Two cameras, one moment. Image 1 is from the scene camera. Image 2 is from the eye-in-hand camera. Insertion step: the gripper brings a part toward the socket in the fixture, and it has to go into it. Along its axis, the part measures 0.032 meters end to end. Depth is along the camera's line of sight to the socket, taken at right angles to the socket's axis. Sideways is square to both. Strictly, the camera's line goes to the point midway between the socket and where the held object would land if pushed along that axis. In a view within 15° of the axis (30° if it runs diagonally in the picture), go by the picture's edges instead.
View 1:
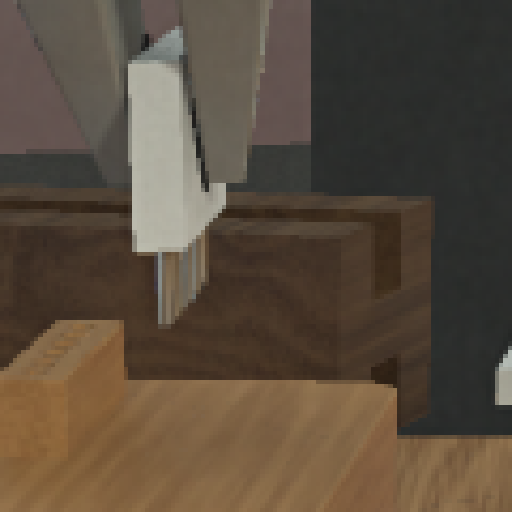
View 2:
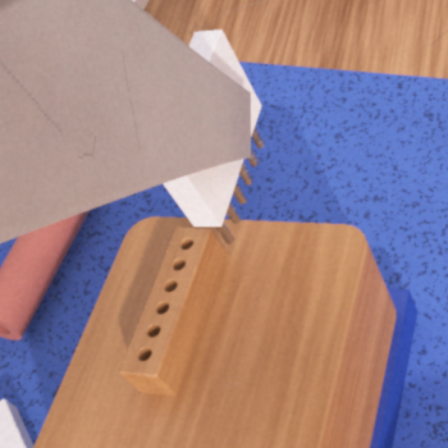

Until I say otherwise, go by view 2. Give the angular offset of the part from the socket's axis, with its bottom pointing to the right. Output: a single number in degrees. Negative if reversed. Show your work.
Bottom at (246, 190)
10 mm back along its center line: (228, 162)
If it were straight, that would be at (229, 162)
The difference has a component of 0.8 px to the left
At about 4.85 px/mm, that's 0.8 / 4.85 = 0.2 mm
Its rear end leans asin(0.2 / 10) = 1° that way, so its bottom points to the right
Answer: 1
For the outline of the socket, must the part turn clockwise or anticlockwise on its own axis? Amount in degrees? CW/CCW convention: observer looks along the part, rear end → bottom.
1° clockwise
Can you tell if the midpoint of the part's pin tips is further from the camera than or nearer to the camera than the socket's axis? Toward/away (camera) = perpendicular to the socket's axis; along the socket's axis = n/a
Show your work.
View 2: bottom at (246, 190), socket at (166, 296)
View 1: bottom at (183, 303), socket at (59, 348)
Let g be the gap along the axis, d the offset away from view 2's camera, and s the offset to the right in view 2
s ≈ 25.8 mm
In view 2 it looks 6.7 mm out along the axis: 0.65 g + 0.76 d - 0.09 s = 6.7
In view 1 it looks 5.0 mm out along the axis: 0.98 g + 0.17 d + 0.11 s = 5.0
Solving: g = 0.2 mm, d = 11.7 mm
Answer: further
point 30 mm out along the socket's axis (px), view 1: (55, 96)
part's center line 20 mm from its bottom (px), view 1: (179, 143)
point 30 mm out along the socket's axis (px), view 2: (95, 210)
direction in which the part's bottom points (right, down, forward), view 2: [0.28, 0.60, 0.75]
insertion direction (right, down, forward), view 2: [0.26, 0.60, 0.75]
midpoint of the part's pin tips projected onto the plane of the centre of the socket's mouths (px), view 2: (246, 191)
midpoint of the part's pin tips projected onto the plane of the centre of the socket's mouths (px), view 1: (183, 304)
